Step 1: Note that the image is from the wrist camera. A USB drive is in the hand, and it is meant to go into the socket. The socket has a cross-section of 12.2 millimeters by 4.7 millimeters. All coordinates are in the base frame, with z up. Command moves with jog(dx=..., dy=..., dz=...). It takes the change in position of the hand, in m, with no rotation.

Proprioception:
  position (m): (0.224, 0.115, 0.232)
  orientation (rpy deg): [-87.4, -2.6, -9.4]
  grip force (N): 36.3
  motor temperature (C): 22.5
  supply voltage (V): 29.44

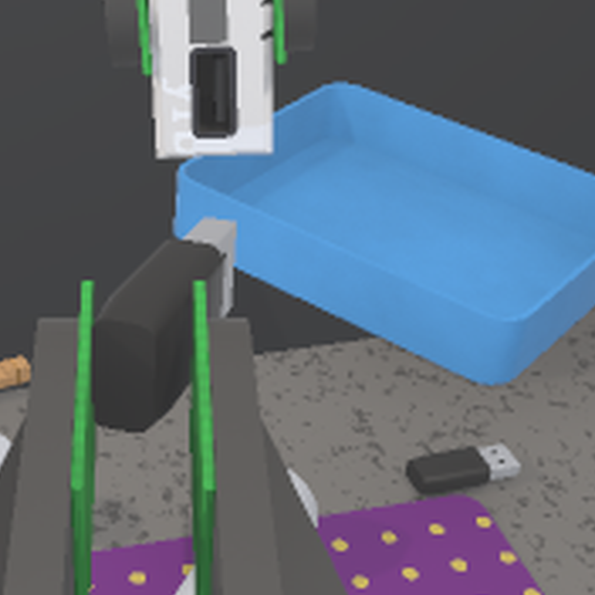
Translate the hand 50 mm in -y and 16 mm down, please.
jog(dx=0.000, dy=-0.050, dz=-0.016)
